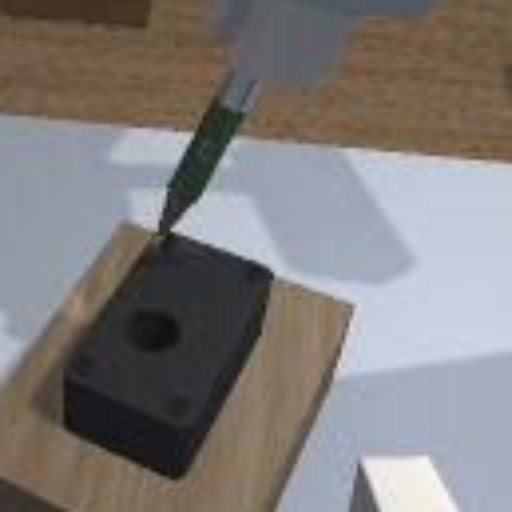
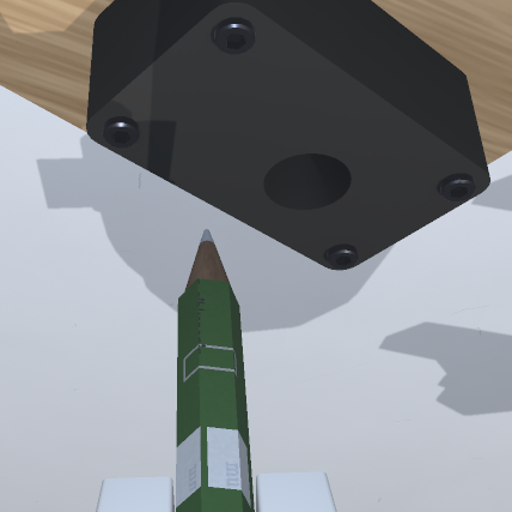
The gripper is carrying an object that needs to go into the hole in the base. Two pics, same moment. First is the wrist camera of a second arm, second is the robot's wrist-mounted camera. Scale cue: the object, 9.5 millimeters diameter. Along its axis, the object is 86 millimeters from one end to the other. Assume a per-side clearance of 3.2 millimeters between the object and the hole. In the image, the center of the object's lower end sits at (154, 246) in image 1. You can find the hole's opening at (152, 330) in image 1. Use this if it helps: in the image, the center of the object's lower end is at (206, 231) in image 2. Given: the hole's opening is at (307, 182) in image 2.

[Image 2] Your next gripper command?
Tilt the object's tail end 20 degrees further from the camera, pivoting on its leading end. Shift the object 17.9 mm to the right and 6.4 mm further from the camera. Then push it straight in.
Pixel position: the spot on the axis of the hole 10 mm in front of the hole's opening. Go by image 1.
(154, 306)
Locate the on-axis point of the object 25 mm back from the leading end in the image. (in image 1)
(190, 179)
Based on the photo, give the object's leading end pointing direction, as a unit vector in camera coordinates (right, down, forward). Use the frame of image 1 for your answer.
[-0.33, 0.72, 0.61]
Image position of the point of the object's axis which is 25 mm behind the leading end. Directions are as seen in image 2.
(209, 323)
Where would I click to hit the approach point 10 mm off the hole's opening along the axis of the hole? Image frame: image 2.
(311, 226)
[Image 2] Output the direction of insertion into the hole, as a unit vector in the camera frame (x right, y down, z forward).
[-0.01, -0.81, 0.59]
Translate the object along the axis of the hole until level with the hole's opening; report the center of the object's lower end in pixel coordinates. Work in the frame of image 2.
(205, 165)
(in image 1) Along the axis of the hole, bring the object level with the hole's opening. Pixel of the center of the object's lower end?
(151, 281)
